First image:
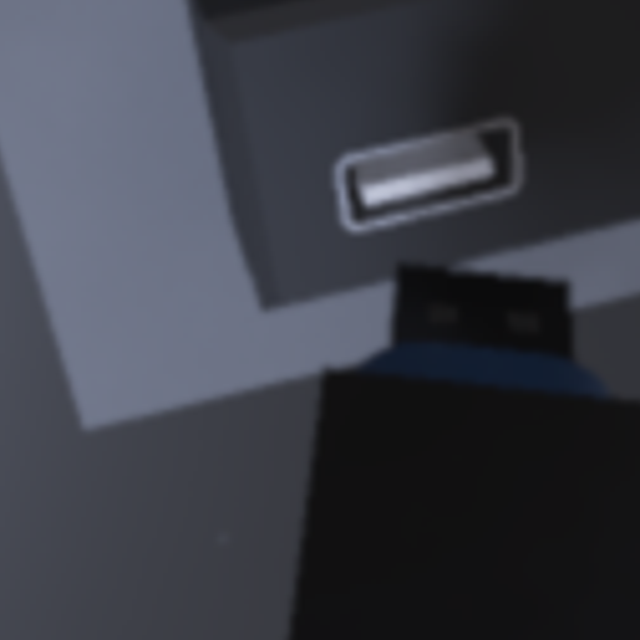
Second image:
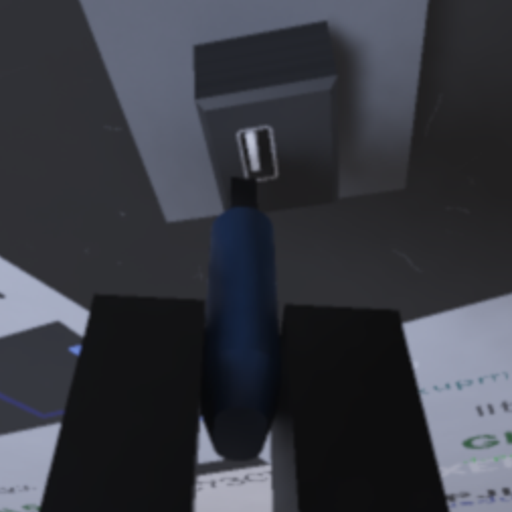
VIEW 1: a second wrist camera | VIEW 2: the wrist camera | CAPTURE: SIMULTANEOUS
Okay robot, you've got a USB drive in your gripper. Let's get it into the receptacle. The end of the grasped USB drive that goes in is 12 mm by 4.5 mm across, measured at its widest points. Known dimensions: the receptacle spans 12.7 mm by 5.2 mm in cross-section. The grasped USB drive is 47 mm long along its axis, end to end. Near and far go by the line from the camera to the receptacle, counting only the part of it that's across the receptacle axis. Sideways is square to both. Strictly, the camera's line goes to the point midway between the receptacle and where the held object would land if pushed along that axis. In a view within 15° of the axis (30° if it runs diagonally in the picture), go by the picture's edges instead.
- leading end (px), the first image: [479, 296]
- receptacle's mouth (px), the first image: [430, 175]
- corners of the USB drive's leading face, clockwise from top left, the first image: [396, 259], [571, 278], [560, 332], [390, 313]
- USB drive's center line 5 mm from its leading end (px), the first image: [479, 340]
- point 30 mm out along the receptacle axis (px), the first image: [564, 413]
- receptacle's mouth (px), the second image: [258, 155]
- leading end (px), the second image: [241, 206]
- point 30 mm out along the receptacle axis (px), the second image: [271, 299]
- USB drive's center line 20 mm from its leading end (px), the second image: [240, 283]
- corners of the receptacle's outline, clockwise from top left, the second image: [238, 132], [269, 127], [276, 176], [248, 180]
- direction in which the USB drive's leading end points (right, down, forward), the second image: [0.06, -0.68, 0.73]
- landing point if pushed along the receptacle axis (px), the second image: [237, 159]
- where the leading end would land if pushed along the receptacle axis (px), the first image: [437, 219]
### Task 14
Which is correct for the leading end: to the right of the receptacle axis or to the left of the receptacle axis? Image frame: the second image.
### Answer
left
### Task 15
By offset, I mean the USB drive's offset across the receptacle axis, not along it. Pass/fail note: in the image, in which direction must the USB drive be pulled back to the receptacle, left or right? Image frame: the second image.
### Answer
Right
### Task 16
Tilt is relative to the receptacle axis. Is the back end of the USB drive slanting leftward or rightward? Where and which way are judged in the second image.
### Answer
It slants leftward.
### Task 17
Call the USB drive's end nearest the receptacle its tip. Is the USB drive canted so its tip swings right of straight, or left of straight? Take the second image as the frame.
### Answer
Right
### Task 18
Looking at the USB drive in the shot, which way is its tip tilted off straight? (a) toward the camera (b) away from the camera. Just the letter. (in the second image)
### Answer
b
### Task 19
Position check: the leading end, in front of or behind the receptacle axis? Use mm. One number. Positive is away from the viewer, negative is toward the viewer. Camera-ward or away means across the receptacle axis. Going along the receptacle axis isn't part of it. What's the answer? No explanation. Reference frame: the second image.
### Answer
+0.5
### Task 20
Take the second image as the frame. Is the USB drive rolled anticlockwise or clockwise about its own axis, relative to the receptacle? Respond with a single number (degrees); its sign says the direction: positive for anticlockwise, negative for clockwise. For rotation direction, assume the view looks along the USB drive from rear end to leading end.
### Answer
-12
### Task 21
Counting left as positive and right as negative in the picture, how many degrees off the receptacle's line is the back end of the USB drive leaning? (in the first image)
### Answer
16°
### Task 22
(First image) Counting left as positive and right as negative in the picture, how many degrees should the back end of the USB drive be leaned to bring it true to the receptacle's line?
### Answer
-16°
